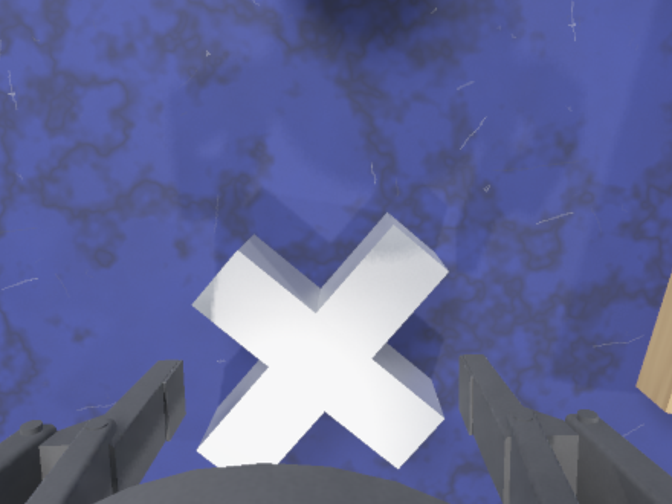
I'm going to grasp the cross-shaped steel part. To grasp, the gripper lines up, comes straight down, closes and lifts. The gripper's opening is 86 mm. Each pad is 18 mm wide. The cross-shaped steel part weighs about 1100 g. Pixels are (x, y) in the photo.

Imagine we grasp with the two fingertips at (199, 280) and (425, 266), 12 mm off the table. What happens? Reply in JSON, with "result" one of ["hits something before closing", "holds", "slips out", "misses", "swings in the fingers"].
{"result": "hits something before closing"}
